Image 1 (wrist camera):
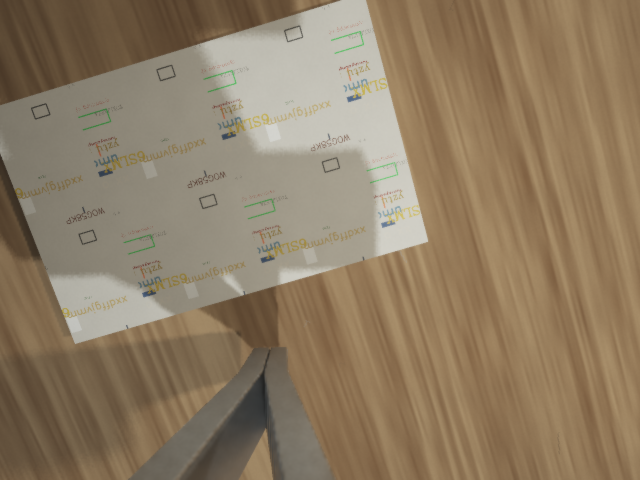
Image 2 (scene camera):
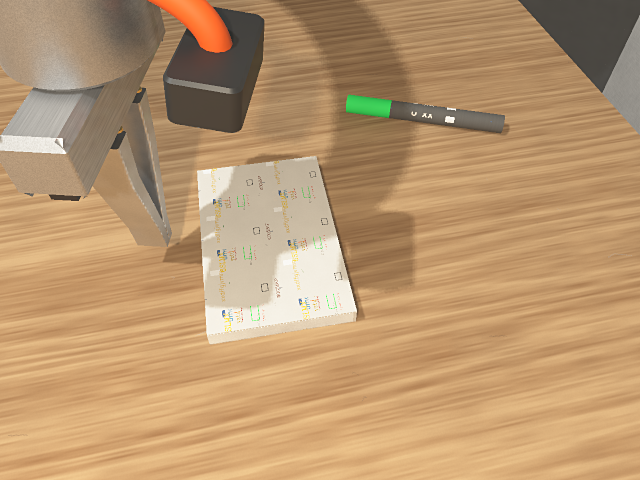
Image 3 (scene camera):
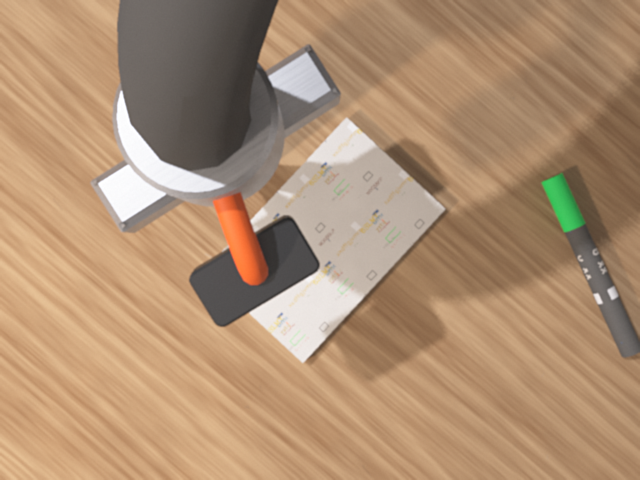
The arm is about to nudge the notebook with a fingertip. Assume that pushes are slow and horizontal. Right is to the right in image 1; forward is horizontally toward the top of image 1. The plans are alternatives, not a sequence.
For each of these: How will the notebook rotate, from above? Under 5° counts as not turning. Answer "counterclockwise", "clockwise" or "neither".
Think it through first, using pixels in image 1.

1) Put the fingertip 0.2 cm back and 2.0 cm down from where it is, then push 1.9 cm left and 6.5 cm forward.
Center of mass: (216, 178)
Path: (275, 356) to (227, 206)
Looking along the push, its line passes 0.1 cm right of the center of mass.
That leaves almost no lever to turn it.
Answer: neither

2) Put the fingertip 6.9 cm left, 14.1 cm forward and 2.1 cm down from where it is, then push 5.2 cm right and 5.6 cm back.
Center of mass: (216, 178)
Path: (95, 7) to (233, 153)
Looking along the push, its line passes 1.2 cm left of the center of mass.
Pushing on the left turns it clockwise.
Answer: clockwise
